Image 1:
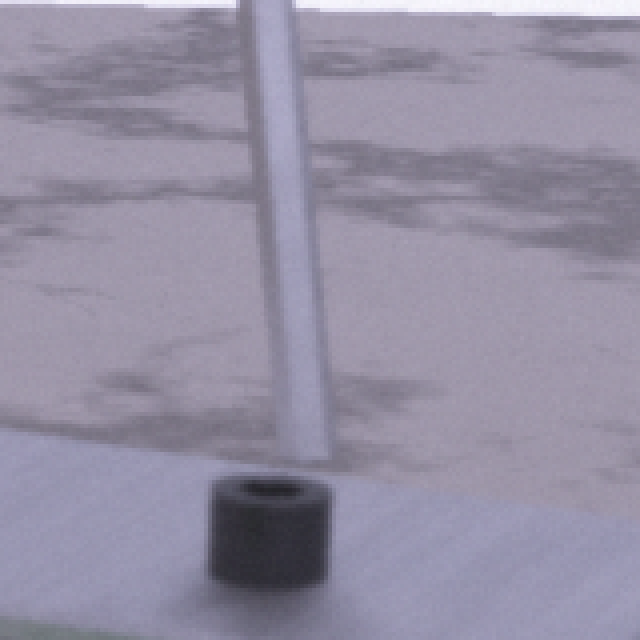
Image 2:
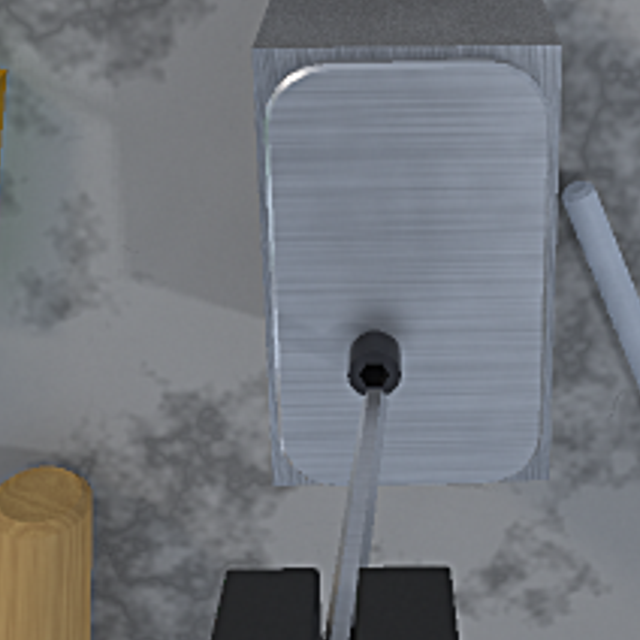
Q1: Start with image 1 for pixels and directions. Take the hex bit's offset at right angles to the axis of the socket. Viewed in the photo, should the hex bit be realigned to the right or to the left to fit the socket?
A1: Left

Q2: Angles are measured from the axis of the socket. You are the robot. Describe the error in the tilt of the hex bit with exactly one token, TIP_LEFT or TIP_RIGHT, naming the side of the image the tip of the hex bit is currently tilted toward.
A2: TIP_RIGHT
